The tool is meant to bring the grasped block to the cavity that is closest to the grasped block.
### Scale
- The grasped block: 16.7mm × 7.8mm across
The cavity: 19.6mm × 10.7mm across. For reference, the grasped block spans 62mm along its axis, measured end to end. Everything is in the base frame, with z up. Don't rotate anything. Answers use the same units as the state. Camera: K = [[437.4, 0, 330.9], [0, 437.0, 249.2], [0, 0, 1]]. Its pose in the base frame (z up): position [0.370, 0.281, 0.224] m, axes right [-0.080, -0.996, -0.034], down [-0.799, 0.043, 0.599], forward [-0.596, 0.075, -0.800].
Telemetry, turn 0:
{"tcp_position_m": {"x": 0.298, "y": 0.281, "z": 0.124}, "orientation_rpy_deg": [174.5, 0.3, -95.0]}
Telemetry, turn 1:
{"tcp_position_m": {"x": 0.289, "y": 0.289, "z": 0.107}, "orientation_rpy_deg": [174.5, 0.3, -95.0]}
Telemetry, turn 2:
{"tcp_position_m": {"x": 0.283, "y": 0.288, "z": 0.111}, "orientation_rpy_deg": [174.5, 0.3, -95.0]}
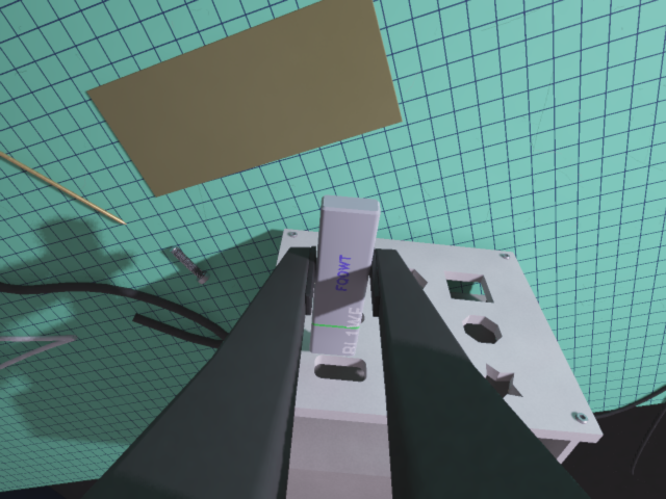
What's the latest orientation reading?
[174.5, 0.3, -95.0]
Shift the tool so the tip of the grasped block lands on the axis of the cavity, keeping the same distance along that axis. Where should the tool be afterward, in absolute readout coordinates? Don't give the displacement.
{"x": 0.282, "y": 0.284, "z": 0.114}
